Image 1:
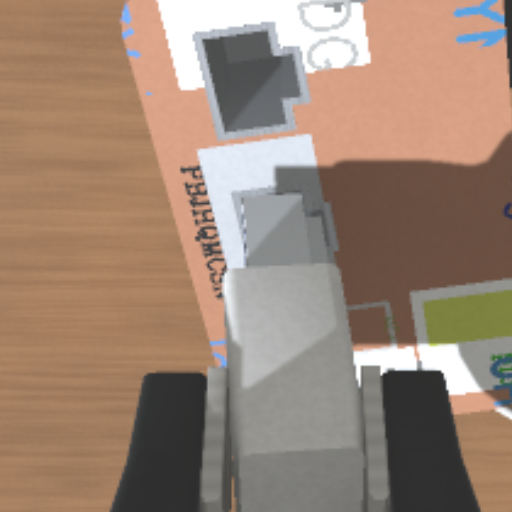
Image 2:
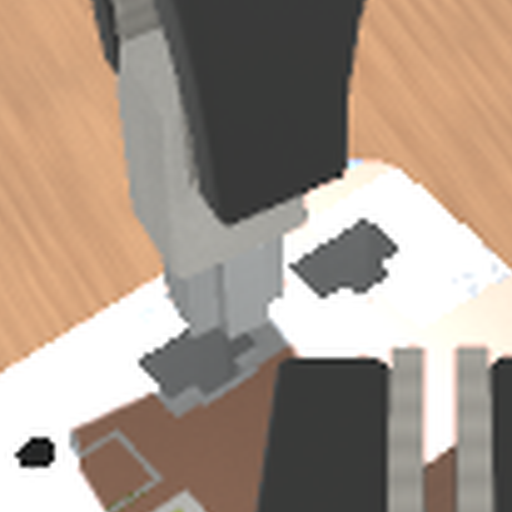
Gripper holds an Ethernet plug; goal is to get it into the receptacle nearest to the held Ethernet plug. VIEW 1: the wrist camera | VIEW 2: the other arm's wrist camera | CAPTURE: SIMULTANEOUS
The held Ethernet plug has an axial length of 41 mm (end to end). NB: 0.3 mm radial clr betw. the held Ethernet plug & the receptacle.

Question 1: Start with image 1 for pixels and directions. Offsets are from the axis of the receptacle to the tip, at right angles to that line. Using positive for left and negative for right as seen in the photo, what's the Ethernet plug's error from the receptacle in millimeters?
+0.8 mm

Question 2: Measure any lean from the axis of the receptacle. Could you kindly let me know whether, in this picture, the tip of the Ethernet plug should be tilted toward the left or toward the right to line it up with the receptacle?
The tip should be tilted toward the right.

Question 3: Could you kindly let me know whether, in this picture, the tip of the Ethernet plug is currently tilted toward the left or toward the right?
The tip is tilted toward the left.

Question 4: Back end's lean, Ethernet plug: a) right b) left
a

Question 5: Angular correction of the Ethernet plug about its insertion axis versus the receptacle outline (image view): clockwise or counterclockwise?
counterclockwise

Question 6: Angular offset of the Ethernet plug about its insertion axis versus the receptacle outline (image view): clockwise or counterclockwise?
clockwise

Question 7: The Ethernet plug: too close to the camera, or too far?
Too close

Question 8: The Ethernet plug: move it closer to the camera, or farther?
Farther
